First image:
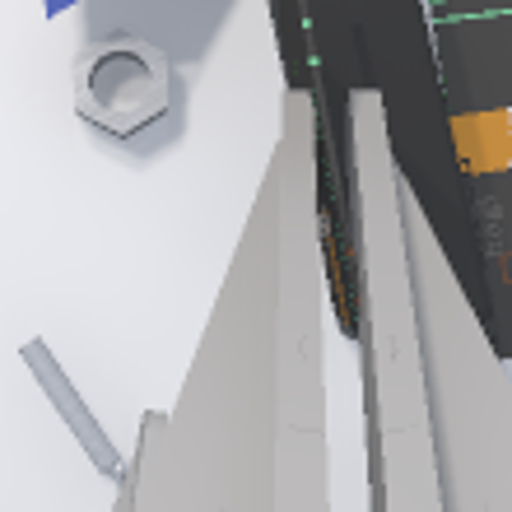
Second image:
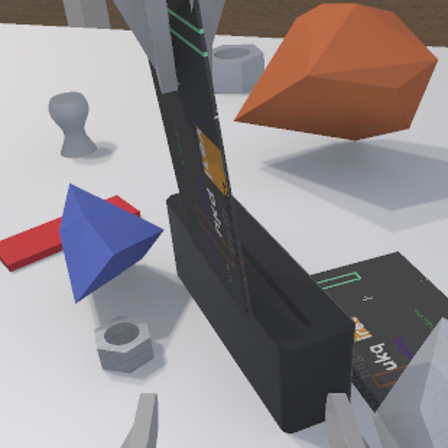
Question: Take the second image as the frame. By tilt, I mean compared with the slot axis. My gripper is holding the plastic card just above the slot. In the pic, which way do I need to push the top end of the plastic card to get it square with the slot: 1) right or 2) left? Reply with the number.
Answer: 1
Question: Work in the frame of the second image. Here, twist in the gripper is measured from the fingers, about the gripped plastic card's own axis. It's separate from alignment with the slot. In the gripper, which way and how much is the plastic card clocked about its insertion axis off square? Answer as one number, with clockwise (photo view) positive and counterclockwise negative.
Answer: -11°
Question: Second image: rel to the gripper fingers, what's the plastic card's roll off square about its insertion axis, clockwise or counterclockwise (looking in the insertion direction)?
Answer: counterclockwise
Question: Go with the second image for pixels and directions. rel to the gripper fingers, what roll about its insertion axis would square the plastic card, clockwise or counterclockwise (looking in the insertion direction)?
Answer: clockwise
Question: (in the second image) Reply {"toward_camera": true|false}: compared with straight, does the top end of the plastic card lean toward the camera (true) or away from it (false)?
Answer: {"toward_camera": true}
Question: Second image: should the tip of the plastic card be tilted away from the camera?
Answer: no
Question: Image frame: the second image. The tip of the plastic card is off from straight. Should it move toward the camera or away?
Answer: toward
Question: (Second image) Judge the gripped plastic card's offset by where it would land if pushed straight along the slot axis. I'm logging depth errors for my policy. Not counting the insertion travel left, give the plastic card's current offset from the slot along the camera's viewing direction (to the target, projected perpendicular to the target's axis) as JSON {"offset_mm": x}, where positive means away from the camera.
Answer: {"offset_mm": -2.6}
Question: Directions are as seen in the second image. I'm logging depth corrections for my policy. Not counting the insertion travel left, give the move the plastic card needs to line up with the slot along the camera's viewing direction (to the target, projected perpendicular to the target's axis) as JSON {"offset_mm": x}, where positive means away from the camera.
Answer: {"offset_mm": 2.6}
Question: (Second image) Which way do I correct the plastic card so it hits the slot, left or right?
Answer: right
